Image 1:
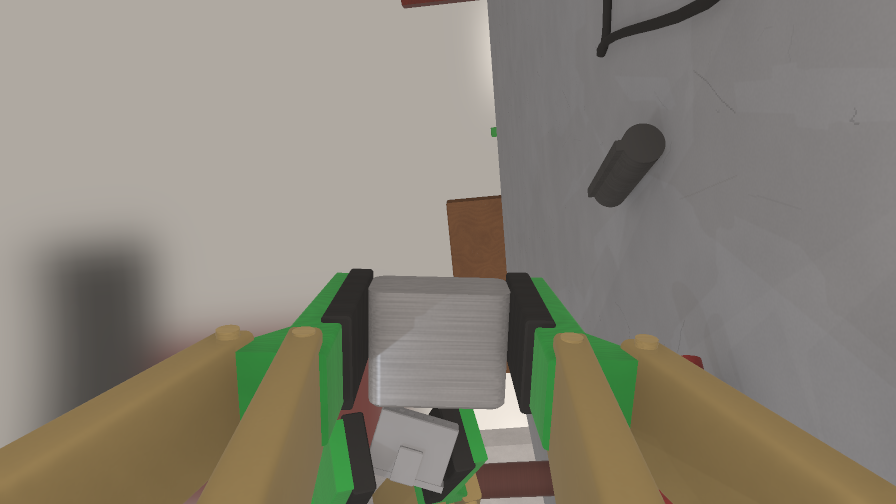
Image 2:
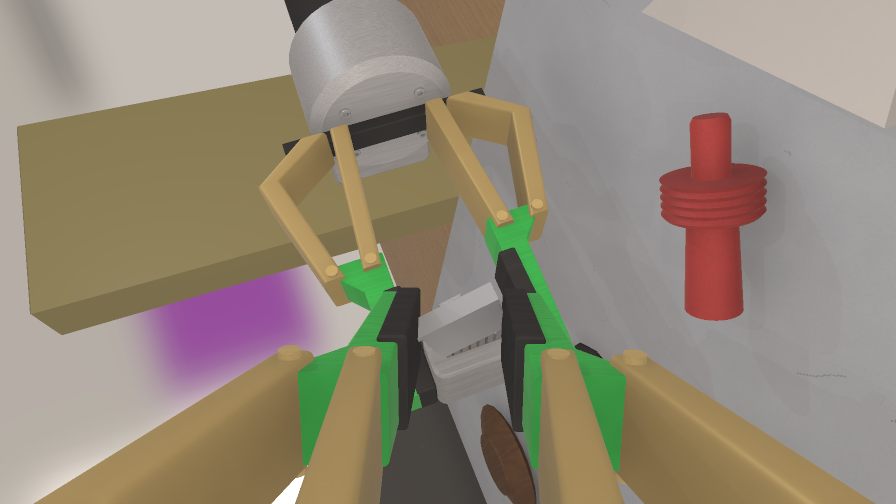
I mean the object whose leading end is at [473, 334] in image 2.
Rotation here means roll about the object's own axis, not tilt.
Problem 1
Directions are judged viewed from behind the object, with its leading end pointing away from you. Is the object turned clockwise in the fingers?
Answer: no
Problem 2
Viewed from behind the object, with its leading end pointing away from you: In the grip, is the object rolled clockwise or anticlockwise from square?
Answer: anticlockwise
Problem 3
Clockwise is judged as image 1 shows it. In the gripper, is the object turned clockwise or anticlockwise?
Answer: clockwise
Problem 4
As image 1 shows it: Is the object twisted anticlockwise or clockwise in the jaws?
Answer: clockwise
